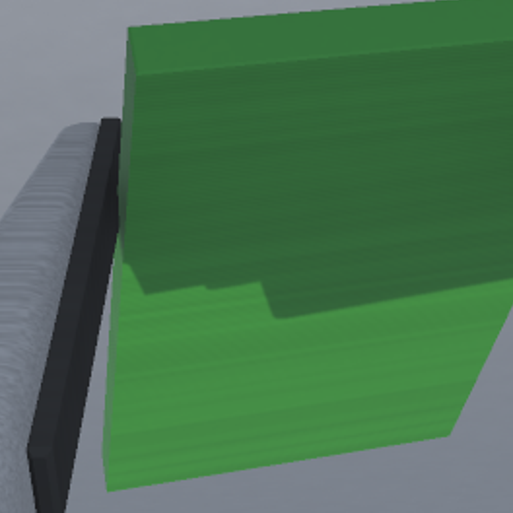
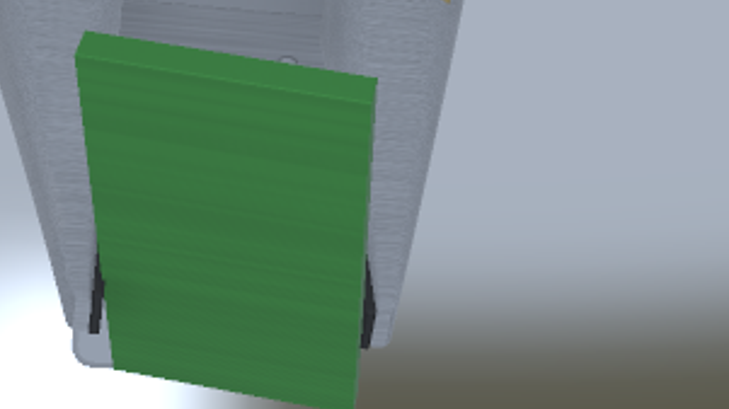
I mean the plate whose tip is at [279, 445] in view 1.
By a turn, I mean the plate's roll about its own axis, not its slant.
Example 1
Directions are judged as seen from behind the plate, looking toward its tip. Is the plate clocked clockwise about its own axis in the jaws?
No
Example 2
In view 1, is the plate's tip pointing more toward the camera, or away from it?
Away
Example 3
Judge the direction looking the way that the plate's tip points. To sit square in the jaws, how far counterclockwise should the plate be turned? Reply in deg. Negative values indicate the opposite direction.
-13
